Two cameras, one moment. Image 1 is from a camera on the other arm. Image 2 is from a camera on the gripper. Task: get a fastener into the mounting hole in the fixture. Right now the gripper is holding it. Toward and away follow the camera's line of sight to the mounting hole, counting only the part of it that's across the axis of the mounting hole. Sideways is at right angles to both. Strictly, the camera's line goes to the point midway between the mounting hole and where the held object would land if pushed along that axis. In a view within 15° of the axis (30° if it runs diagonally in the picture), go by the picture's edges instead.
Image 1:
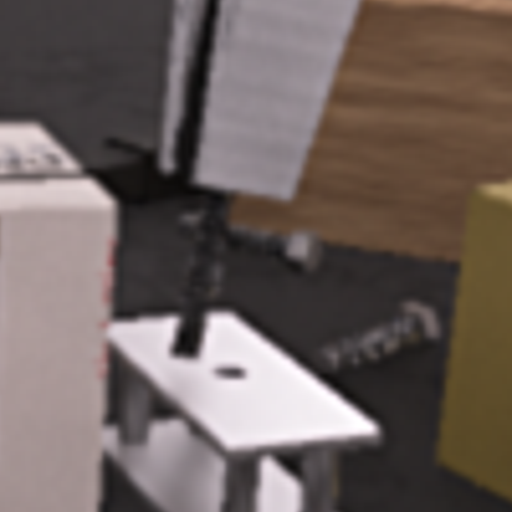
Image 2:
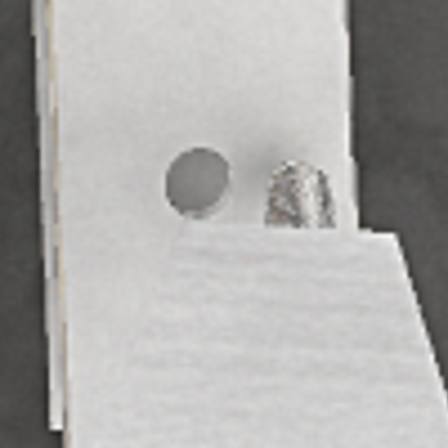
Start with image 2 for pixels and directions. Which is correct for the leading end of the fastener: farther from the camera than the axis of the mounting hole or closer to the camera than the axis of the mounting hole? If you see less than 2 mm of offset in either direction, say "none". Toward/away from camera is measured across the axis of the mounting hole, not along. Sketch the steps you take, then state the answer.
Image 2: tip at [299, 191], mounting hole at [199, 183]
Image 1: tip at [184, 358], mounting hole at [231, 372]
Let g be the gap along the axis, d the offset away from image 2's camera, and s the offset to the right in image 2
s ≈ 6.0 mm
In image 2 it looks 4.2 mm out along the axis: 0.29 g + 0.95 d - 0.06 s = 4.2
In image 1 it looks 1.4 mm out along the axis: 0.93 g + 0.2 d - 0.3 s = 1.4
Solving: g = 2.6 mm, d = 4.0 mm
=> farther
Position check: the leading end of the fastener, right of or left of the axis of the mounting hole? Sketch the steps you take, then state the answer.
Tip at [299, 191], mounting hole at [199, 183]
Gap along the axis ≈ 2.6 mm
Pushed straight in, it lands at [293, 181]
Its miss has a component of 81.3 px right
Scale that way ≈ 13.48 px/mm
Offset = 81.3 / 13.48 = 6.0 mm
=> right
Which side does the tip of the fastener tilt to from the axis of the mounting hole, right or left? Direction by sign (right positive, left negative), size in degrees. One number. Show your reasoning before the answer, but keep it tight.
Tip at [299, 191]
10 mm back along its center line: [297, 253]
If it were straight, that would be at [327, 230]
The difference has a component of 37.0 px left
At about 14.58 px/mm, that's 37.0 / 14.58 = 2.5 mm
Its back end leans asin(2.5 / 10) = 14° that way, so its tip points right
=> 14
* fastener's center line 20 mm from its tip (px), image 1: [213, 219]
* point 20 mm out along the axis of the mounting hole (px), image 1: [242, 238]
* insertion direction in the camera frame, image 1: [-0.05, 0.93, 0.36]
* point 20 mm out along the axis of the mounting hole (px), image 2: [242, 265]
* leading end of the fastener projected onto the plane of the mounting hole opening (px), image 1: [183, 375]
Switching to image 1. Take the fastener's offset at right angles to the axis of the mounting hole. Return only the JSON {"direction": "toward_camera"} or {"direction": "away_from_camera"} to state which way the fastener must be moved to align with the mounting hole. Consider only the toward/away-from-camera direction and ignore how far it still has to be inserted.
{"direction": "away_from_camera"}
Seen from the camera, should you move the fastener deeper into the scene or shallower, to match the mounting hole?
Deeper
